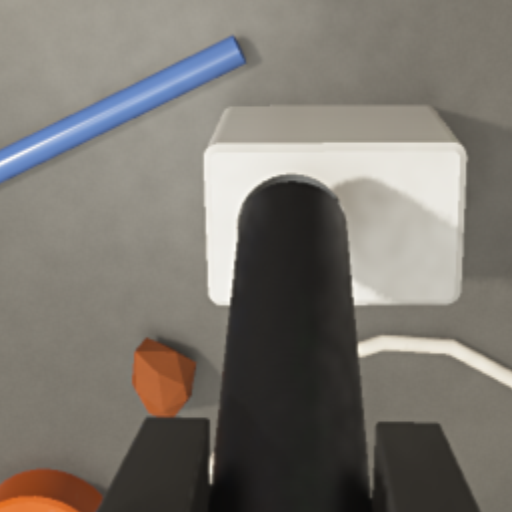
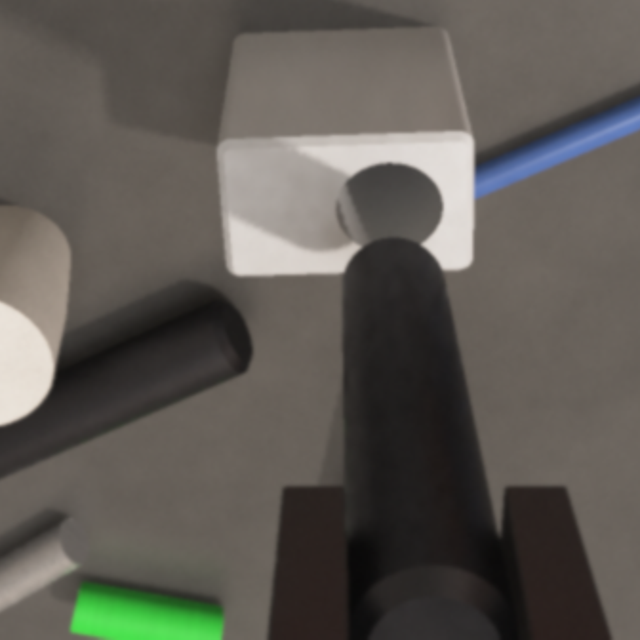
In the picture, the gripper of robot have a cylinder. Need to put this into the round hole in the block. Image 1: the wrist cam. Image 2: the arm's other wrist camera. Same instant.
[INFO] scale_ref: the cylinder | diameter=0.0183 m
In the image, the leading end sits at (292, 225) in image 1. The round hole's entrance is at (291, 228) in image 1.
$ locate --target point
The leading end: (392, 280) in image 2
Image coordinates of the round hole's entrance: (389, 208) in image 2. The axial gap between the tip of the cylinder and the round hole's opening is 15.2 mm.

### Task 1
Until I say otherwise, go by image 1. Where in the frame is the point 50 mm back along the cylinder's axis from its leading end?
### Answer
(291, 405)

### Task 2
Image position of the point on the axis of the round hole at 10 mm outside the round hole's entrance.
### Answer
(291, 243)

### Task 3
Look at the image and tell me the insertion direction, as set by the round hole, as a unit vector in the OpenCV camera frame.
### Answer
[-0.01, -0.31, 0.95]

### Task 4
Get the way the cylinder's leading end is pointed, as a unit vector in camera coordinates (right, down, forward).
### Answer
[-0.01, -0.50, 0.86]

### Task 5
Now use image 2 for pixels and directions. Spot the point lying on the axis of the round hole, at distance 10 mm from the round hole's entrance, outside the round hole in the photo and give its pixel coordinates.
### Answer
(392, 241)

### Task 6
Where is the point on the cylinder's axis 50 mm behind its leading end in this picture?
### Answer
(412, 453)

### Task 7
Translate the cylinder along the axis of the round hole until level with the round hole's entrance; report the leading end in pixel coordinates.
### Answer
(388, 229)

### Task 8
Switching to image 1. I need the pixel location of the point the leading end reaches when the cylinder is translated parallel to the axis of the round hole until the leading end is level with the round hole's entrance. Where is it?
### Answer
(293, 203)

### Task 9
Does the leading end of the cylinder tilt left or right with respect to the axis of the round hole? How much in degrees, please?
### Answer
Left, 0.3°

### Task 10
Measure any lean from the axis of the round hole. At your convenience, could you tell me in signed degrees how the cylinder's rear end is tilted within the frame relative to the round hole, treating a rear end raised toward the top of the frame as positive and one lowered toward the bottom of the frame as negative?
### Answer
-11.9°

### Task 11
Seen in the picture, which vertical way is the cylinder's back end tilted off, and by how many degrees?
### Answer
Down, 11.9°

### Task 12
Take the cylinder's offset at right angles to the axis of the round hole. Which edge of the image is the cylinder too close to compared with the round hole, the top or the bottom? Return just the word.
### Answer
top

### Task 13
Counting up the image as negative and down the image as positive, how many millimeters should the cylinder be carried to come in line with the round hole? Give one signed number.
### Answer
+4.6 mm

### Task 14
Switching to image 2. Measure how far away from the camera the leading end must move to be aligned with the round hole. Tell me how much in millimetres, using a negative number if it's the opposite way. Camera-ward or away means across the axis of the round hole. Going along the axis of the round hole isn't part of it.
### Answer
-4.6

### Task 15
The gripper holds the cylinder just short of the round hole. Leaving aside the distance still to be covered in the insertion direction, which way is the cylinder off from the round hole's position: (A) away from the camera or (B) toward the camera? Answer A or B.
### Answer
A
